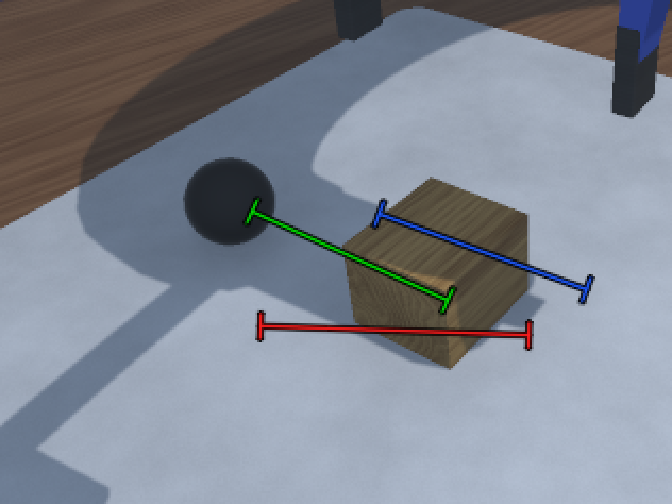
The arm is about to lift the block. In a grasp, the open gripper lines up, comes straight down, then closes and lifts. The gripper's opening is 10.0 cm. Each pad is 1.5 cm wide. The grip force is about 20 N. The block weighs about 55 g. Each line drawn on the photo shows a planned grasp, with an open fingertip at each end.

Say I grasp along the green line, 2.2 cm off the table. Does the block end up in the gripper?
No.
